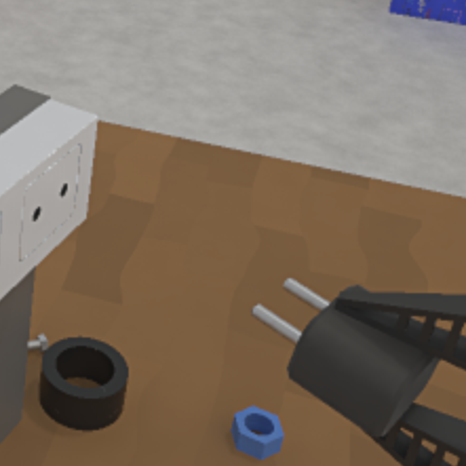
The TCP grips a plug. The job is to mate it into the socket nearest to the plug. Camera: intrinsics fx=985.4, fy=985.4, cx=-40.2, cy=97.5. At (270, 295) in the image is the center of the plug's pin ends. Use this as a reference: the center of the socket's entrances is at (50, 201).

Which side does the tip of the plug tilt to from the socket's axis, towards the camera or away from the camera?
away

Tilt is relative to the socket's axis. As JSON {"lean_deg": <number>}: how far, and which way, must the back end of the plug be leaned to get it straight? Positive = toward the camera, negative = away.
{"lean_deg": -5}

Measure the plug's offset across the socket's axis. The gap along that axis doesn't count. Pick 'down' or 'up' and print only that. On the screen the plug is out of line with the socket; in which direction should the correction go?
up

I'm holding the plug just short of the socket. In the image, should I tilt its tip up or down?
Down

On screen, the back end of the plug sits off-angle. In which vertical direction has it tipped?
Down

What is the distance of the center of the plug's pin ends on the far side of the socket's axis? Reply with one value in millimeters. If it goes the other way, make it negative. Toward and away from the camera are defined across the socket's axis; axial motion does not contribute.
1

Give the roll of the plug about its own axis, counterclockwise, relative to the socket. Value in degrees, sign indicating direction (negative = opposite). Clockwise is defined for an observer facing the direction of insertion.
1
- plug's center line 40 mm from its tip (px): (390, 374)
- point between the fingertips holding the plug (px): (326, 339)
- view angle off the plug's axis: 76°
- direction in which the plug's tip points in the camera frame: [-0.69, -0.45, 0.57]
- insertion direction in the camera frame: [-0.82, -0.30, 0.49]
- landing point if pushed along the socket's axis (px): (50, 206)
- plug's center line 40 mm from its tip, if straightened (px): (404, 349)
